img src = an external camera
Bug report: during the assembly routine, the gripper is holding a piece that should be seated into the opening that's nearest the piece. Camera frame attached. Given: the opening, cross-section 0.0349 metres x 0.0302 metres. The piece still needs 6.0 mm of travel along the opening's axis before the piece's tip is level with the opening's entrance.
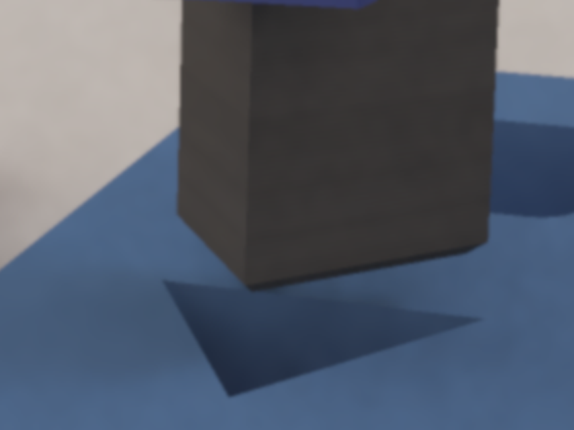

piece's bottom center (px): (302,257)
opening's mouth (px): (291,330)
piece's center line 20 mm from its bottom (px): (308,64)
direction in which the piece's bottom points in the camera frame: [0.00, 0.97, 0.22]
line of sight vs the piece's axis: 78°
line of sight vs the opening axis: 70°
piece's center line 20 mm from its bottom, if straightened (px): (305,68)
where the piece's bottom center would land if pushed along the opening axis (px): (300,313)
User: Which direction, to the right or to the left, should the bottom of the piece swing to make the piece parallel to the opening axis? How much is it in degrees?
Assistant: right, 1°
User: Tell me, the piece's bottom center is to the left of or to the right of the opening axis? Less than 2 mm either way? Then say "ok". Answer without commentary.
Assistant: ok
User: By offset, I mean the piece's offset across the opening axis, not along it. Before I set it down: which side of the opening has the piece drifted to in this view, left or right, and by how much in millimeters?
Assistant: Right, 0.9 millimeters
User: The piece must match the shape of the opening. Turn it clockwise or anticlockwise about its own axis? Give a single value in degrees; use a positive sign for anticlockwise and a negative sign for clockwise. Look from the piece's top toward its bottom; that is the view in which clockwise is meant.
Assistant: 0
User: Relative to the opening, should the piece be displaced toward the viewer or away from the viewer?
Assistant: Toward the viewer
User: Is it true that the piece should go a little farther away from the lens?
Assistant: No
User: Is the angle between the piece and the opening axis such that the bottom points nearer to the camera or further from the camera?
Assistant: nearer
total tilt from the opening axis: 6°
